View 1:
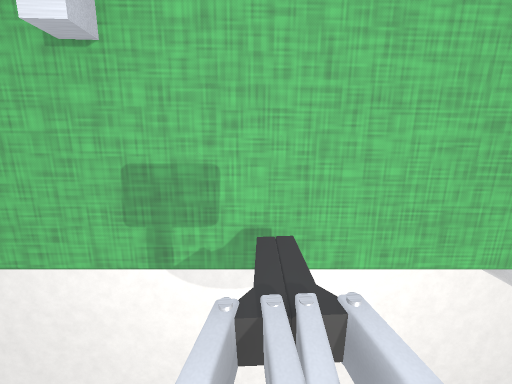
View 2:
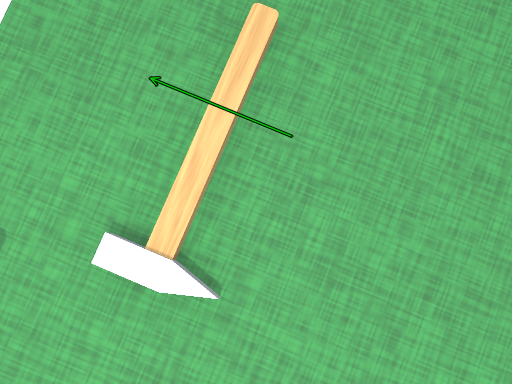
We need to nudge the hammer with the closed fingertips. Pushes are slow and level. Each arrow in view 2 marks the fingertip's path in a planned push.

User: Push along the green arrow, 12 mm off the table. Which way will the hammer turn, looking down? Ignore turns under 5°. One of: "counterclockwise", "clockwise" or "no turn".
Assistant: counterclockwise
